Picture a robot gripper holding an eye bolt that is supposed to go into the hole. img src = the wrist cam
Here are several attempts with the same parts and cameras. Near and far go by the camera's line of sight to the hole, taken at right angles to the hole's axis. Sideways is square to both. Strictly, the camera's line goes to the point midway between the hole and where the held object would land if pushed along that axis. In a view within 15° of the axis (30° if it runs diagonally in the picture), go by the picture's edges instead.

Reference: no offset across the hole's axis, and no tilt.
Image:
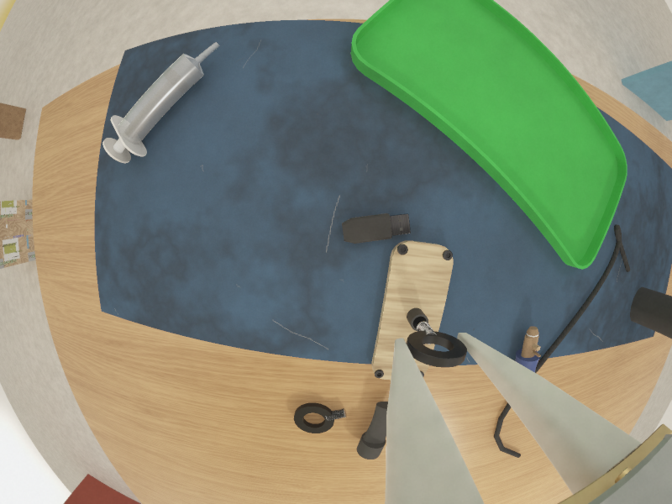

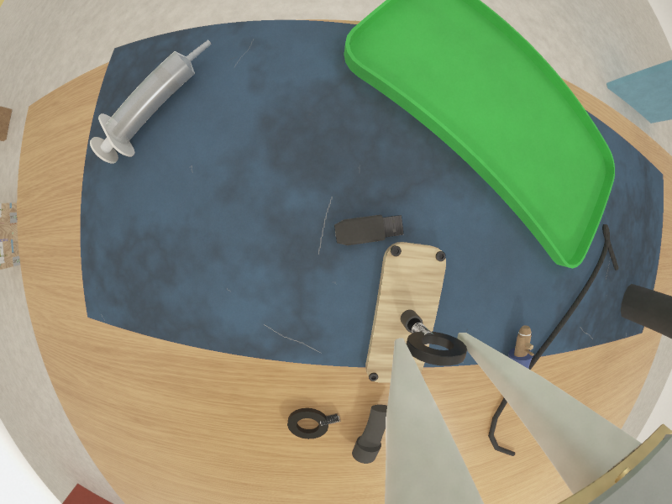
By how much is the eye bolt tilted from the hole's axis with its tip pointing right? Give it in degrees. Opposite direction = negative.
-3.6

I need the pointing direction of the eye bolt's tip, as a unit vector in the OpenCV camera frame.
[-0.11, -0.12, 0.99]

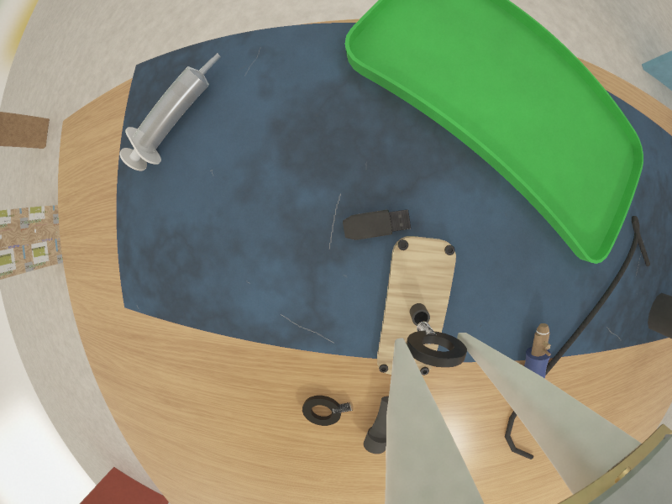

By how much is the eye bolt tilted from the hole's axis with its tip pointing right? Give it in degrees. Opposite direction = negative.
-5.7

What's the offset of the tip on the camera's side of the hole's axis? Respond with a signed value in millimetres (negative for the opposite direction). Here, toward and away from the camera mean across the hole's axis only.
-2.3

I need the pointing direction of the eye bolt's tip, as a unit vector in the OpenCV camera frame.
[0.01, -0.15, 0.99]

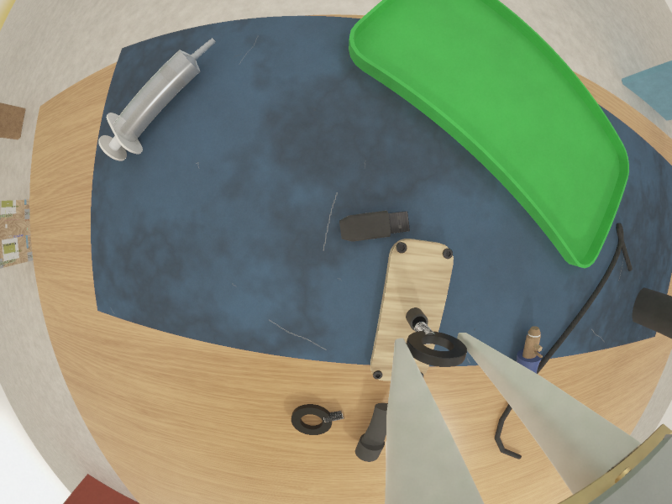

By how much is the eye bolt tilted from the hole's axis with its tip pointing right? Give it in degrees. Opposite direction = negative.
-3.2

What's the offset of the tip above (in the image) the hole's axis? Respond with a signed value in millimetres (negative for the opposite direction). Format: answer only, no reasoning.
-1.7

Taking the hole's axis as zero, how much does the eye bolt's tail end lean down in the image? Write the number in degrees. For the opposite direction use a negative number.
-0.3

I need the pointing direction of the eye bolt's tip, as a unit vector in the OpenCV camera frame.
[-0.04, -0.15, 0.99]

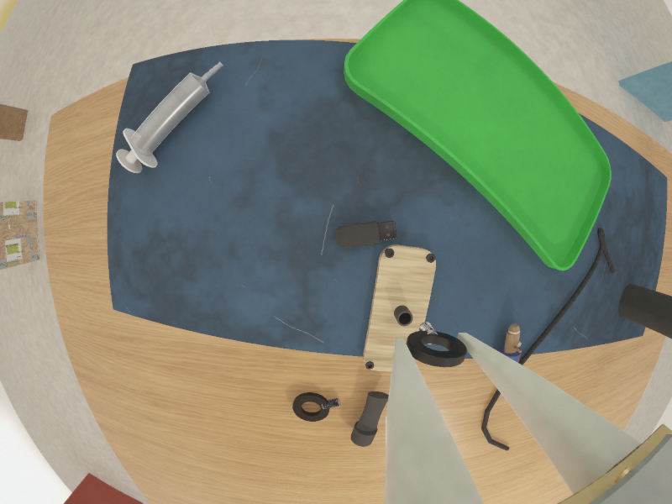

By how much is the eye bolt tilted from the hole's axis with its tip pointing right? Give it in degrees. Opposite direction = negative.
3.4

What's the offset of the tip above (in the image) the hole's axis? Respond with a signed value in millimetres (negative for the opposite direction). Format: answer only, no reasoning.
5.1

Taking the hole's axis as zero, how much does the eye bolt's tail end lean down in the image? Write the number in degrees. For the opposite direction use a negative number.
-0.6

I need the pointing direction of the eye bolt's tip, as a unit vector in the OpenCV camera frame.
[0.07, -0.14, 0.99]

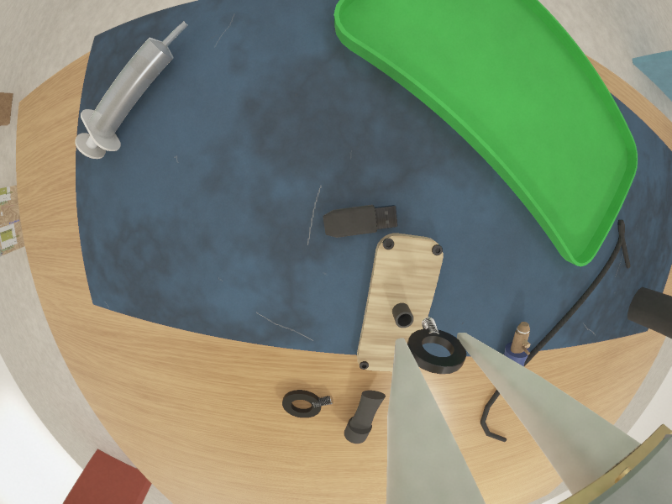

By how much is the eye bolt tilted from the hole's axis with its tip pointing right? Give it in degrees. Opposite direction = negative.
6.1

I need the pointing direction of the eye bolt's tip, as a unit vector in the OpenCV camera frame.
[0.11, -0.33, 0.94]

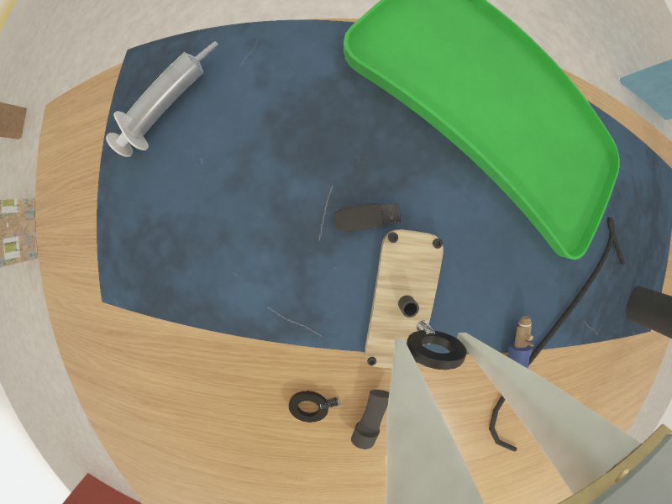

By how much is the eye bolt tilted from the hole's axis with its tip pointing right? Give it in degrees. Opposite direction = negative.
-1.6

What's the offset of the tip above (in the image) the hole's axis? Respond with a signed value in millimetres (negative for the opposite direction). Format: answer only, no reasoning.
-5.5

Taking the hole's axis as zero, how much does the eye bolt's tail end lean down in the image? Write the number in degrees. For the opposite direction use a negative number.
3.5

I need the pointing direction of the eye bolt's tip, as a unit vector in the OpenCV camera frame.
[-0.01, -0.21, 0.98]

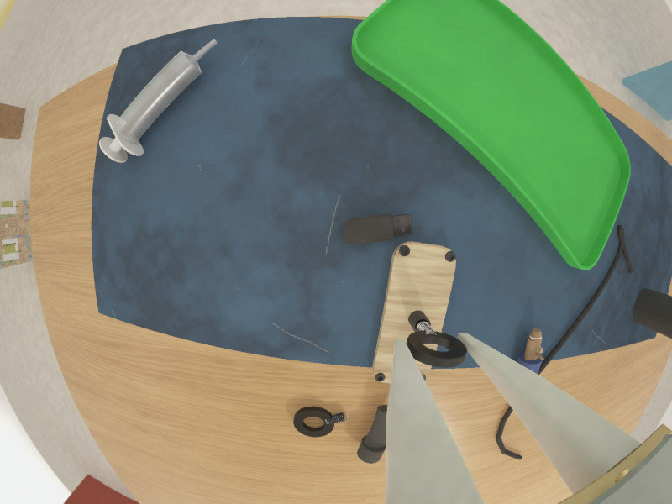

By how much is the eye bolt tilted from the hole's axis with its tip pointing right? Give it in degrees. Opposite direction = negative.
0.0

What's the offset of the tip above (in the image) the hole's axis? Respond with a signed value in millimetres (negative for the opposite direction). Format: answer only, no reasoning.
0.2

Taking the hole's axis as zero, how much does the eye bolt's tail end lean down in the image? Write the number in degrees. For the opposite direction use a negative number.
0.2

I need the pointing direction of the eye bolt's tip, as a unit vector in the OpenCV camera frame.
[0.01, -0.16, 0.99]
